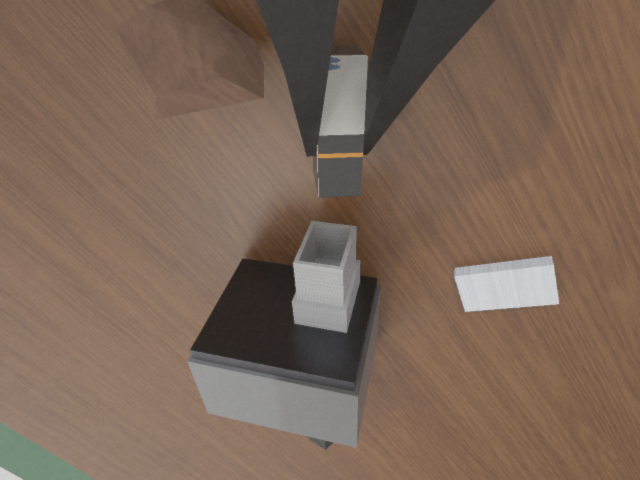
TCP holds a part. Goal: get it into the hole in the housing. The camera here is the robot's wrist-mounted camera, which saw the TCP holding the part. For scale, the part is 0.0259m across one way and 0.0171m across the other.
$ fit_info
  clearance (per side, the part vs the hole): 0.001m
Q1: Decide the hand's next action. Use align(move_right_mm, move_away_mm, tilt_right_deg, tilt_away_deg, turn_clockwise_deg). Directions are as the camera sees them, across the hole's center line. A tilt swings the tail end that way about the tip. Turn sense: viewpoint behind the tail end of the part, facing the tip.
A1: align(-5.1, 0.5, -2, -9, 20)

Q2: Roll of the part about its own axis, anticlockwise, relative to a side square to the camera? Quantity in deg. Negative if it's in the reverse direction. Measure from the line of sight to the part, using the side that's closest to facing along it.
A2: +7

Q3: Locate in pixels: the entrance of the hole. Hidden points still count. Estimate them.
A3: (326, 243)

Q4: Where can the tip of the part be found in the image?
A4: (335, 184)

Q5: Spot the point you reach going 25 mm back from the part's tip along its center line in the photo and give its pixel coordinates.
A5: (336, 125)

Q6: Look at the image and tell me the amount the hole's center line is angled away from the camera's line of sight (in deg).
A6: 50

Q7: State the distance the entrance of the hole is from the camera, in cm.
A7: 20.7 cm

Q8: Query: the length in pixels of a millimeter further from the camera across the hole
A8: 1.4

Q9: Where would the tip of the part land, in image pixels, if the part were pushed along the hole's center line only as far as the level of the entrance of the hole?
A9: (337, 244)
